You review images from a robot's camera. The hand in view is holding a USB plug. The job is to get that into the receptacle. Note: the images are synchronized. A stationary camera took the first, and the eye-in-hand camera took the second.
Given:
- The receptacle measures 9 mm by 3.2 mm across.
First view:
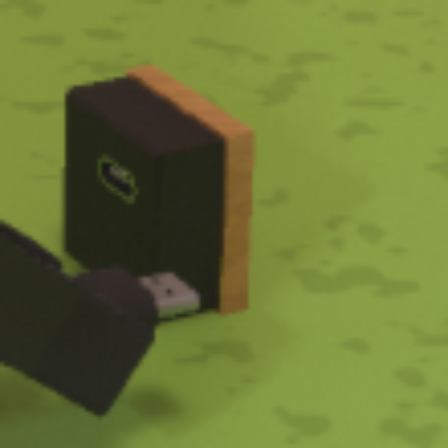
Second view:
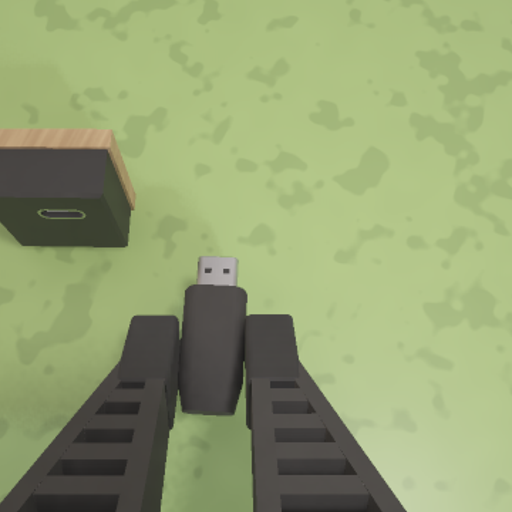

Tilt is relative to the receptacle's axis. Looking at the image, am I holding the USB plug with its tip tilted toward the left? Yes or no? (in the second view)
No
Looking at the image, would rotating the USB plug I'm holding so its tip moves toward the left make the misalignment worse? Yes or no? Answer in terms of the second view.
No
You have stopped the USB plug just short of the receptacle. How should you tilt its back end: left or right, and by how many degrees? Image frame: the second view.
Right, 2°
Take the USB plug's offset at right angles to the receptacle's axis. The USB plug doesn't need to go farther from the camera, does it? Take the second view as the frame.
Yes, it does.
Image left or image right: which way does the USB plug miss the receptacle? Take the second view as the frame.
Image right
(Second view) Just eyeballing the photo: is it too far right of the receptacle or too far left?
It's too far right.
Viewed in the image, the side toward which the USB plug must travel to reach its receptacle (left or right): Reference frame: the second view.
Left
